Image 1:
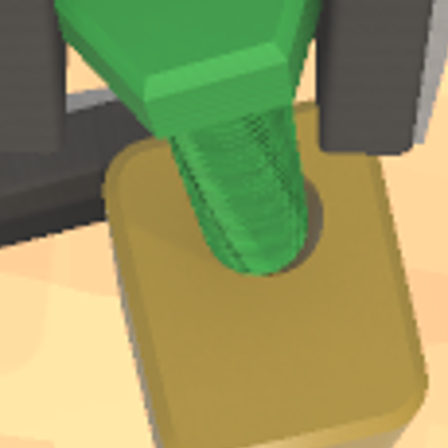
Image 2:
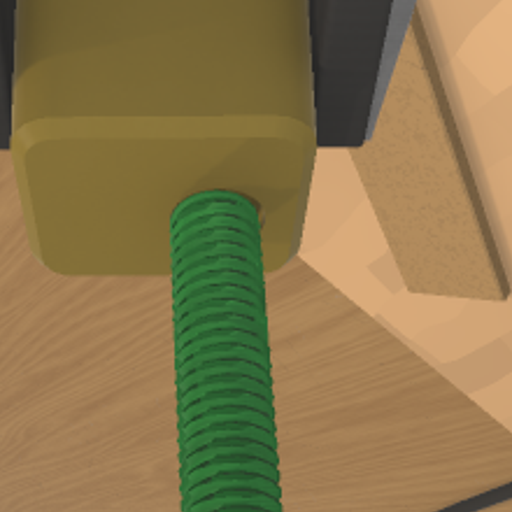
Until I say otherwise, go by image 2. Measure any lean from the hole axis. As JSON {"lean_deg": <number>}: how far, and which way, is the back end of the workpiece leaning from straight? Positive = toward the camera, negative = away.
{"lean_deg": 5.7}

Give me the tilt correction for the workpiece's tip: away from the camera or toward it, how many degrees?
Toward the camera, 5.7°

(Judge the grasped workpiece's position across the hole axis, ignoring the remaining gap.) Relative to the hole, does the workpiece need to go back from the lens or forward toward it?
Back from the lens, 1.5 mm.

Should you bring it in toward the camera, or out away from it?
Out away from it

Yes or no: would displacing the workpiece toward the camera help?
No
